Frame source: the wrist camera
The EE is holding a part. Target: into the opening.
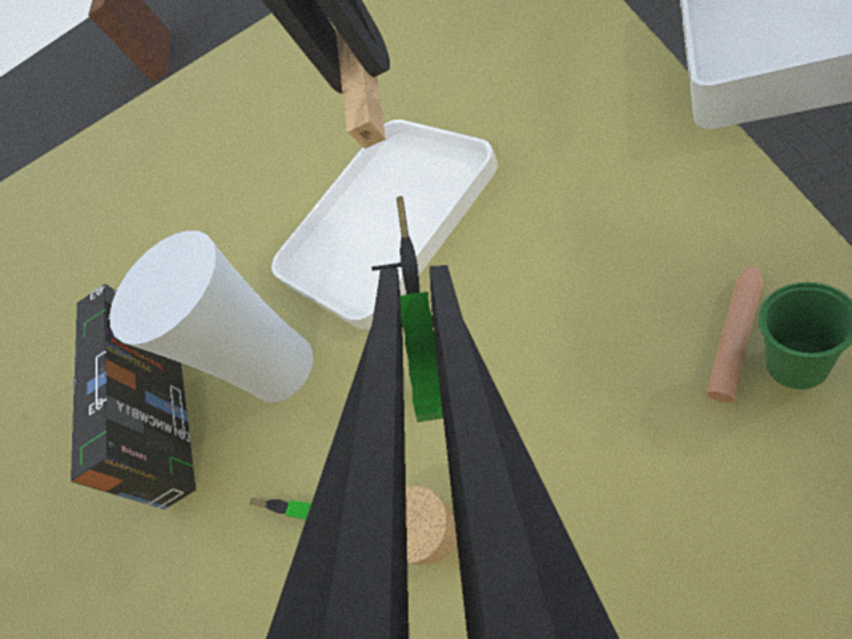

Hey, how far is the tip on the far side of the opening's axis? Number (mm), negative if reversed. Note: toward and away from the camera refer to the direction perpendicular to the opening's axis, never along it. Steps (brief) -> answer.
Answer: Tip at [399, 199], opening at [366, 135]
Gap along the axis ≈ 19.7 mm
Pushed straight in, it lands at [391, 140]
Its miss has a component of 7.2 px further from the camera
Scale that way ≈ 2.38 px/mm
Offset = 7.2 / 2.38 = 3.0 mm
=> 3.0
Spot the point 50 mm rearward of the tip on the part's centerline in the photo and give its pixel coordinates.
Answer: [425, 378]
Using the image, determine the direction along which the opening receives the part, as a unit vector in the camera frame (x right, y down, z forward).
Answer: [-0.14, -0.92, 0.36]
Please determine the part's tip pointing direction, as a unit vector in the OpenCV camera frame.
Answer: [-0.14, -0.92, 0.37]
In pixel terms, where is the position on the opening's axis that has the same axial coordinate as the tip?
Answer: [374, 196]
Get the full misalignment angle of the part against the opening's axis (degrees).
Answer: 0°
